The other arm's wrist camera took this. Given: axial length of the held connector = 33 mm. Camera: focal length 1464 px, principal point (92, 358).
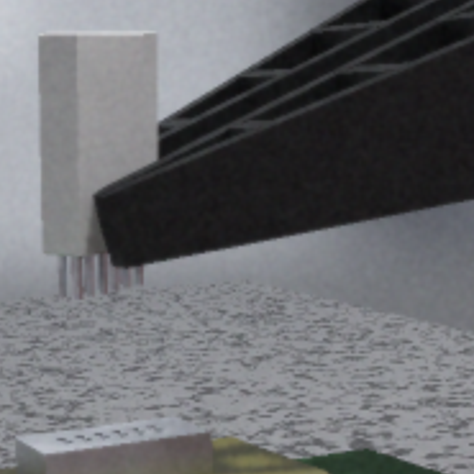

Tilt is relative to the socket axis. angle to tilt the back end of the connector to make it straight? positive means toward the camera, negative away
-4°
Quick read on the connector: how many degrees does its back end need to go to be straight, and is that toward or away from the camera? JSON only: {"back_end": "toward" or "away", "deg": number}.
{"back_end": "away", "deg": 4}
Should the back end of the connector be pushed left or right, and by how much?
Left, 3°
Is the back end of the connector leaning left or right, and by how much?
Right, 3°
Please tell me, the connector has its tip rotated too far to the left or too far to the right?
Too far to the left.
